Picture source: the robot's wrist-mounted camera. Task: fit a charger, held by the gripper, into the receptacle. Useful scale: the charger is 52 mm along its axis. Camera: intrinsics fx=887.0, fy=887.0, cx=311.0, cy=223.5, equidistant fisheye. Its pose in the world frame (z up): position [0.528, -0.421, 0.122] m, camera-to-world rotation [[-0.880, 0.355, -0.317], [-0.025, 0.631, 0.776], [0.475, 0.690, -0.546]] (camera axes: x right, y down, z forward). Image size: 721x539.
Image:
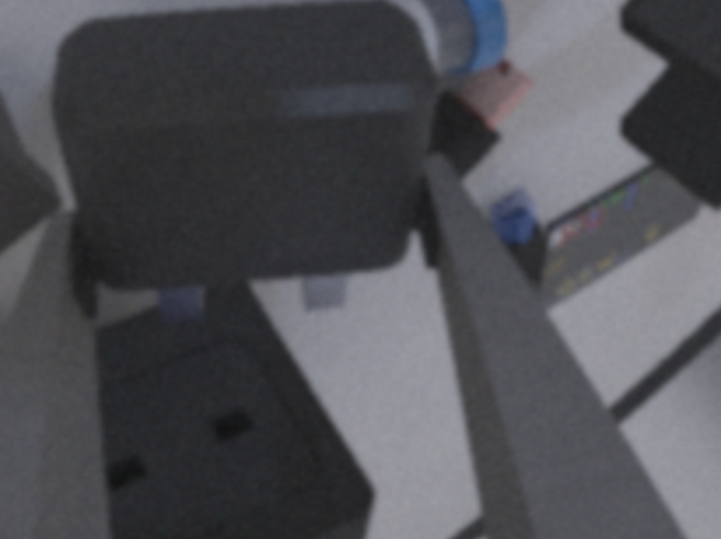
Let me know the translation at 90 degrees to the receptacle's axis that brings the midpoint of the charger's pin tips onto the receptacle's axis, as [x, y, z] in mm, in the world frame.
[17.1, 0.0, 0.4]

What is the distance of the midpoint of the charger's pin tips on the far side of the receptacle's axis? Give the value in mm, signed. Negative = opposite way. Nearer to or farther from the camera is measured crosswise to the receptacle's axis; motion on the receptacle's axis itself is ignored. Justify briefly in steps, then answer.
Tip at (253, 306), receptacle at (177, 448)
Gap along the axis ≈ 35.4 mm
Pushed straight in, it lands at (258, 410)
Its miss has a component of 26.3 px further from the camera
Scale that way ≈ 4.76 px/mm
Offset = 26.3 / 4.76 = 5.5 mm
Answer: 5.5

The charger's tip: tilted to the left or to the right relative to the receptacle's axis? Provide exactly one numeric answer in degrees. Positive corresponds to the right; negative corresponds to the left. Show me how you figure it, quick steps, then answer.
Tip at (253, 306)
50 mm back along its center line: (241, 58)
If it were straight, that would be at (241, 58)
The difference has a component of 0.0 px to the right
At about 8.82 px/mm, that's 0.0 / 8.82 = 0.0 mm
Its rear end leans asin(0.0 / 50) = 0° that way
Answer: 0

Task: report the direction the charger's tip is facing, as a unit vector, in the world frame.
[0.00, 1.00, 0.00]

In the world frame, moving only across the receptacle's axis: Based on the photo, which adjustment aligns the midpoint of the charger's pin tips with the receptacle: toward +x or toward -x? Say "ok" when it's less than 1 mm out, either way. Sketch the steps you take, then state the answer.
Move to the right ≈ -16.1 mm, along [-0.95, 0.00, 0.30]
Move further from the camera ≈ -5.5 mm, along [-0.30, 0.00, -0.95]
x: -16.1 × -0.95 + -5.5 × -0.3 = 16.9 mm
Answer: +x

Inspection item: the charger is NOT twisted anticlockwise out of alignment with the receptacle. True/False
True

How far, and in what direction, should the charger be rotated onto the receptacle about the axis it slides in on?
21 degrees counterclockwise
